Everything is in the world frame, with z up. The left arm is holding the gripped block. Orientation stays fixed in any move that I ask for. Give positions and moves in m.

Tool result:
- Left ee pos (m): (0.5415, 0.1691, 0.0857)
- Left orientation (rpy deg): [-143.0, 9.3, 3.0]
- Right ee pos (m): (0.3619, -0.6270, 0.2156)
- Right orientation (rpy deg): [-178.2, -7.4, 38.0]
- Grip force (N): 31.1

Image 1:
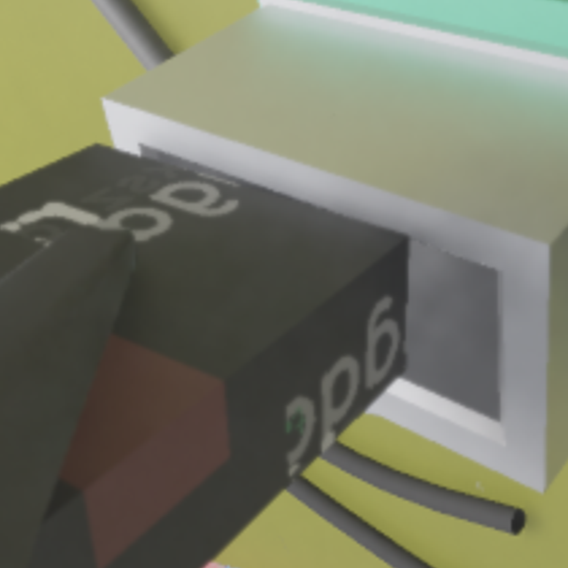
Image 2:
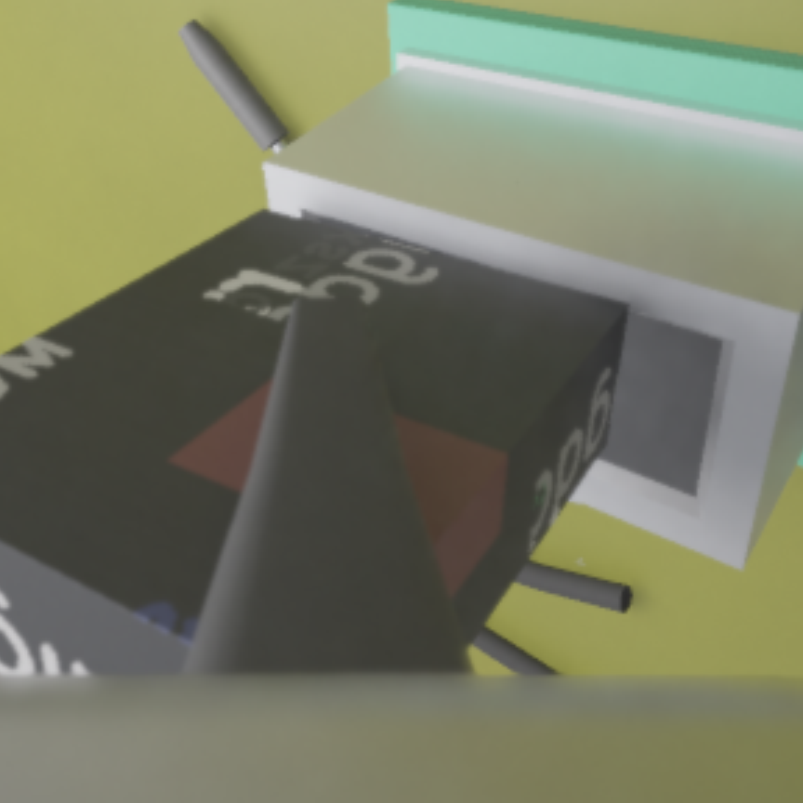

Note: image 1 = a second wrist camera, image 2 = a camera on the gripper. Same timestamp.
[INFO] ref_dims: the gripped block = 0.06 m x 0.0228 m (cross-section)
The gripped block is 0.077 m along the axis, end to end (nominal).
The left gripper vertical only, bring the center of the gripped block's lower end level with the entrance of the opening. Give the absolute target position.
(0.5415, 0.1691, 0.0800)
